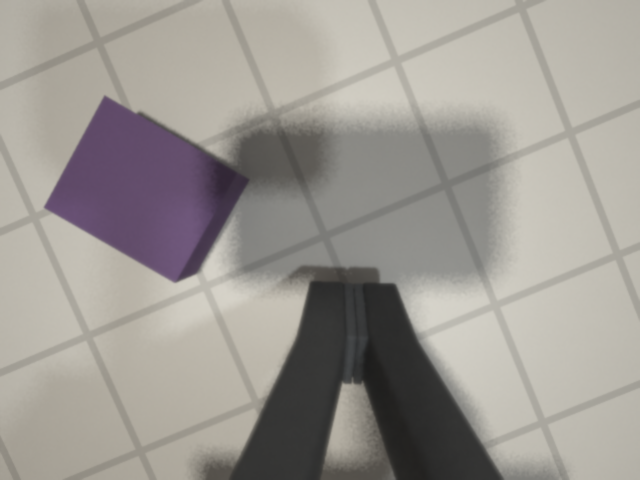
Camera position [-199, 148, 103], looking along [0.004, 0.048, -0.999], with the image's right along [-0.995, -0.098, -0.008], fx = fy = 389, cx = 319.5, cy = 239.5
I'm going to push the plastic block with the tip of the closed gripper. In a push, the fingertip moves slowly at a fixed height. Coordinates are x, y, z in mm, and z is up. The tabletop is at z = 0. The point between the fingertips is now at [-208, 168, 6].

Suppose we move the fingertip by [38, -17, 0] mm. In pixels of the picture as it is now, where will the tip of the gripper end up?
[205, 221]

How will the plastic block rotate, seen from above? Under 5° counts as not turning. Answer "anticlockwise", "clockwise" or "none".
none
